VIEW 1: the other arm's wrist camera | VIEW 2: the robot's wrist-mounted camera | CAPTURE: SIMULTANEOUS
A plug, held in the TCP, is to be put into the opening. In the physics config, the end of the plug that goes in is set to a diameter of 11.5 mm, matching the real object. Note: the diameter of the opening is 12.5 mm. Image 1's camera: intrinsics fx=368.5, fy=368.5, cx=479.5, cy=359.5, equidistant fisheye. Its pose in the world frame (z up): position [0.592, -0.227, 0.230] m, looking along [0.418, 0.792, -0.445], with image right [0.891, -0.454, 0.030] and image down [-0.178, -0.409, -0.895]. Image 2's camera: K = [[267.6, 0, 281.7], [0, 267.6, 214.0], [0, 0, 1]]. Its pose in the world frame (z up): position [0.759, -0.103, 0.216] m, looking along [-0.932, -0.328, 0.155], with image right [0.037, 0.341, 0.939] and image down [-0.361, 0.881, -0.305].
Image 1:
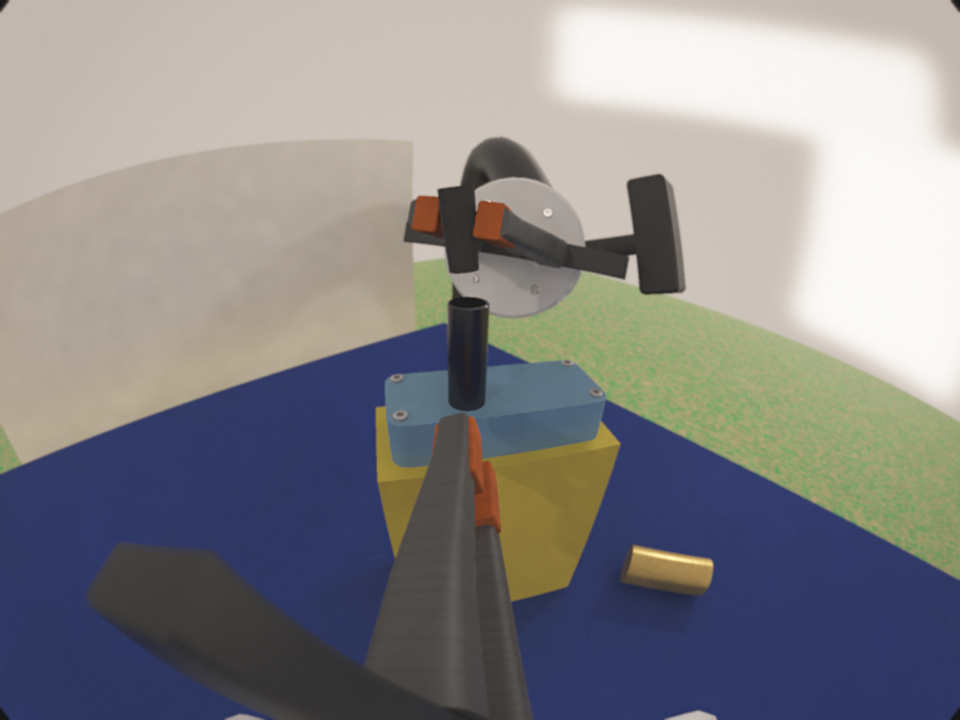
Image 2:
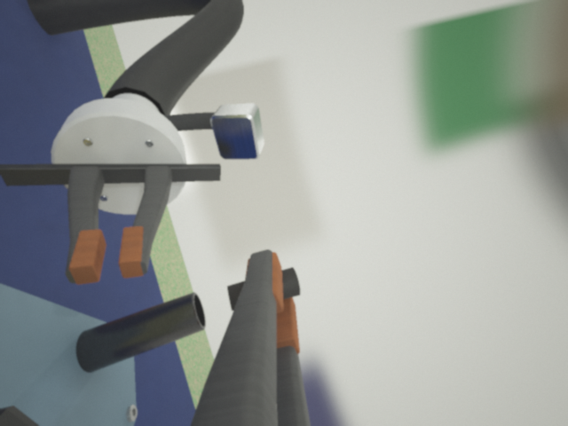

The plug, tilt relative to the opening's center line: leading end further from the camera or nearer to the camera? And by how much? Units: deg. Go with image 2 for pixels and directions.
4° nearer

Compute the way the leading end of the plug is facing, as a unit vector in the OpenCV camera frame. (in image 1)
[0.09, 0.91, 0.41]

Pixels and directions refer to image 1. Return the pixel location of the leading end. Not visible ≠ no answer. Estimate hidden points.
[464, 270]

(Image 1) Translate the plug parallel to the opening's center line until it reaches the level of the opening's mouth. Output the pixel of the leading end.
[463, 303]

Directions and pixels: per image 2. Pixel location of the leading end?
[229, 298]

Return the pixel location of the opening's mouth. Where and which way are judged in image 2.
[199, 310]

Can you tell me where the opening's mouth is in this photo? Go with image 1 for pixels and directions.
[468, 302]

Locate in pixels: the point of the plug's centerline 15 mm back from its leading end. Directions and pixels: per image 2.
[265, 289]

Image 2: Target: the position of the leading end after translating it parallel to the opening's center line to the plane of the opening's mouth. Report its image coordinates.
[200, 308]

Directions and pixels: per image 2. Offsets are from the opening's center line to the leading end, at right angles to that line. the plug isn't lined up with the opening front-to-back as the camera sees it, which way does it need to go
forward, toward the camera

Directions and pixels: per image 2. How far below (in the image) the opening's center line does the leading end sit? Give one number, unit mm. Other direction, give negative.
0

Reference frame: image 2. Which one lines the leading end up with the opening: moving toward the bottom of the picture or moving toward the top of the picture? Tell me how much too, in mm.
0 mm

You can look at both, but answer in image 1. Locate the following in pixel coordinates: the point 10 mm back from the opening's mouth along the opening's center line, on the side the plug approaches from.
[469, 274]

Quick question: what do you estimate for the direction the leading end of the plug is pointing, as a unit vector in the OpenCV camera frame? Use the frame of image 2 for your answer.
[-0.96, 0.19, -0.21]

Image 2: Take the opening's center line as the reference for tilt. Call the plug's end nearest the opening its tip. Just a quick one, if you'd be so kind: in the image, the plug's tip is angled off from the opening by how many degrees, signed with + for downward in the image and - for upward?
-6°

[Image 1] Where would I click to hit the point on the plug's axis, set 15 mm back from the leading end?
[459, 226]

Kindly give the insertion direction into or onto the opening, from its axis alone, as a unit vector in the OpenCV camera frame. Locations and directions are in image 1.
[-0.03, 0.89, 0.45]
